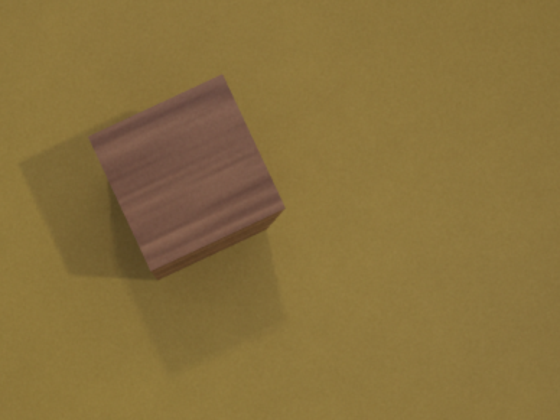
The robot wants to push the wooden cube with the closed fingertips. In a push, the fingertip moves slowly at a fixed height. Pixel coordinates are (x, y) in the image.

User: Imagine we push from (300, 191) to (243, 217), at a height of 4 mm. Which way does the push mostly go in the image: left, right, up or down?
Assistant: left

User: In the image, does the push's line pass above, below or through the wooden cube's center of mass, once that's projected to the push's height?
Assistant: Below it

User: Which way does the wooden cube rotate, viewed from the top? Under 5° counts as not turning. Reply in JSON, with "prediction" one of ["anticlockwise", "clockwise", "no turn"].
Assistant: {"prediction": "clockwise"}
